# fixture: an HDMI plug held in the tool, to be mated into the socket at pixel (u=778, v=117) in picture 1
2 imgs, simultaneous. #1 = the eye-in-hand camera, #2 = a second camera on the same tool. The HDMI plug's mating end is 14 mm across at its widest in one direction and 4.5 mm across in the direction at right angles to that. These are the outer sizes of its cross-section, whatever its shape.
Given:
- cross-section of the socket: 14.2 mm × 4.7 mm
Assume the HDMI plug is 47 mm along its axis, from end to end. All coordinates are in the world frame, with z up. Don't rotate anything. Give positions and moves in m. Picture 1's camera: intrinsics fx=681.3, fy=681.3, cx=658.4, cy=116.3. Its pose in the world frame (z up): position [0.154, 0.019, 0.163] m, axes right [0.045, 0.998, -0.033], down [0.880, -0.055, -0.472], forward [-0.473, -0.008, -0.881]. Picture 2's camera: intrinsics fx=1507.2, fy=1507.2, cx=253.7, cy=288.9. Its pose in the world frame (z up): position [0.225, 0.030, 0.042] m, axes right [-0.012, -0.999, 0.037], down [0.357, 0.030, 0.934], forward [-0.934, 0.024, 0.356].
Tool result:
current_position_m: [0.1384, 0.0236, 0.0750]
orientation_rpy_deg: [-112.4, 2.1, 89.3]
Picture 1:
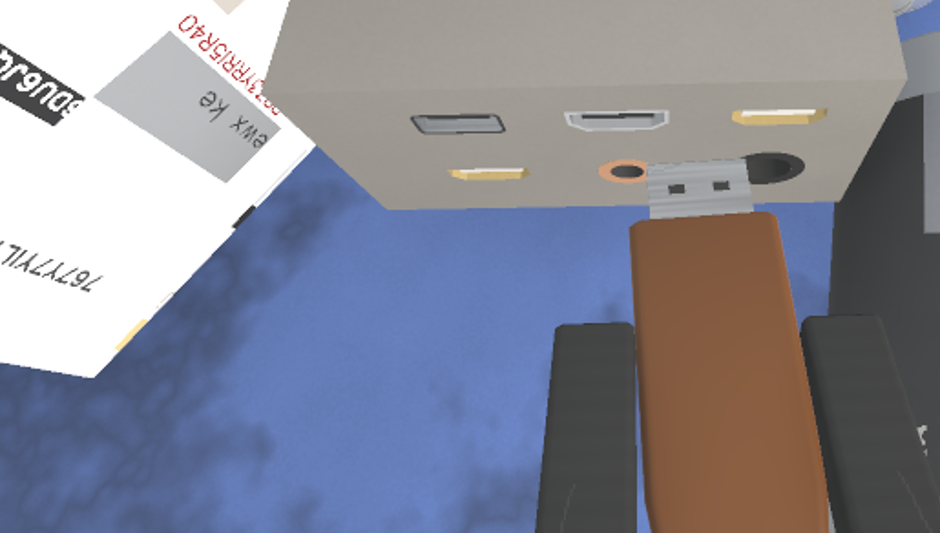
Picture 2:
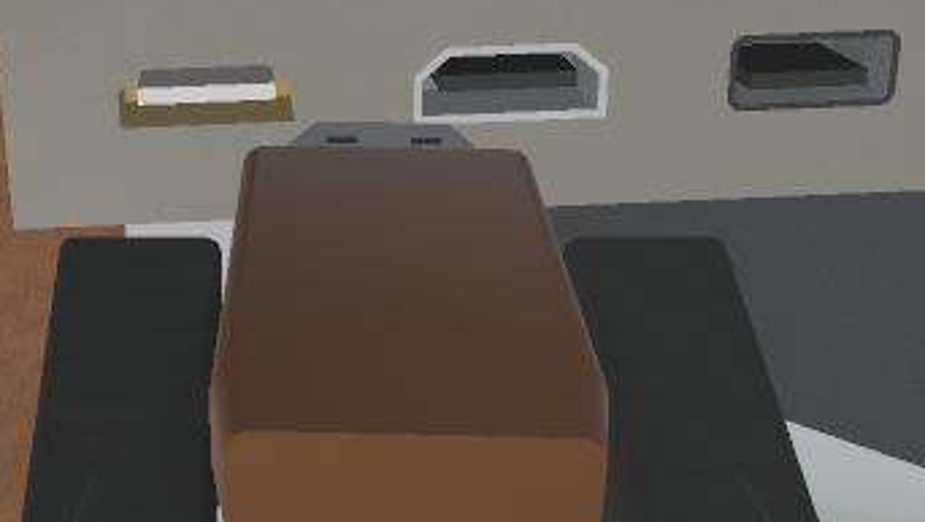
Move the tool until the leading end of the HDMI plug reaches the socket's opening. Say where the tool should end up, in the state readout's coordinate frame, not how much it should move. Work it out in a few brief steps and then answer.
Now at [0.1384, 0.0236, 0.0750]
Move by [-0.0087, 0.0135, -0.0024]
x: 0.1384 - 0.0087 = 0.1297
y: 0.0236 + 0.0135 = 0.0371
z: 0.0750 - 0.0024 = 0.0726
Answer: [0.1297, 0.0371, 0.0726]

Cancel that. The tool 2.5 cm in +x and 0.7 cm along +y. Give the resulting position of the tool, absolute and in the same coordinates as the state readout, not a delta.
[0.1634, 0.0306, 0.0750]

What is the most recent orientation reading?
[-112.4, 2.1, 89.3]
